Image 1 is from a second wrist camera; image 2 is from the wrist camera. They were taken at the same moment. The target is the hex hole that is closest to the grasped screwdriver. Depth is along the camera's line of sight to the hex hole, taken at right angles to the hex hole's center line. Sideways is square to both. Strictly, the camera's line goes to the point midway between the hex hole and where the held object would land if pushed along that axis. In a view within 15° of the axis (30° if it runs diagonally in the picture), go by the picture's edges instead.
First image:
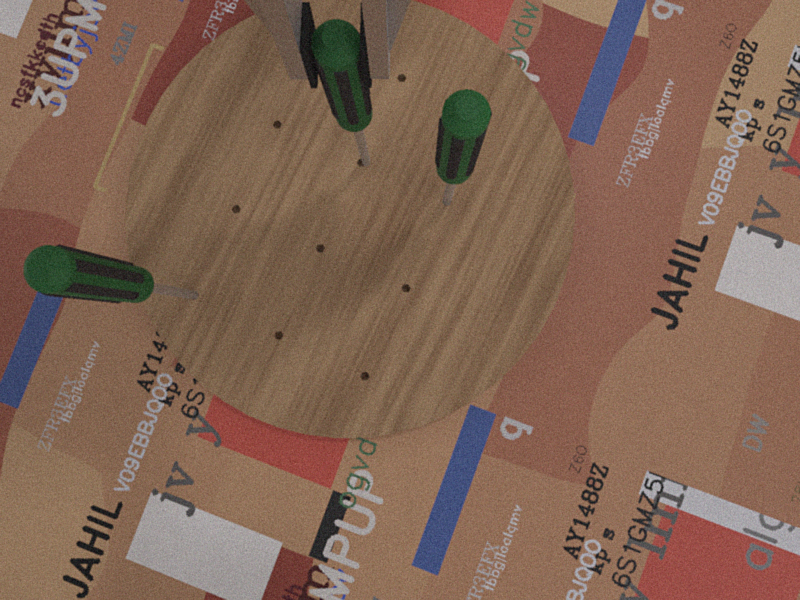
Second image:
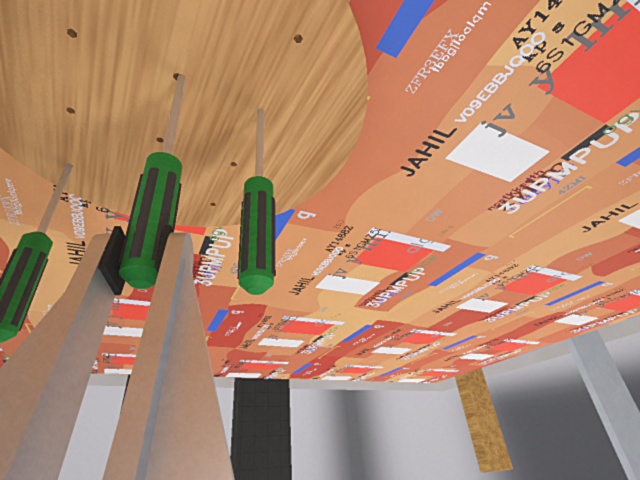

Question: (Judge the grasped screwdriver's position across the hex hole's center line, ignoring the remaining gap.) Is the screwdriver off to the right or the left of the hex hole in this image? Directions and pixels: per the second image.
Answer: The right
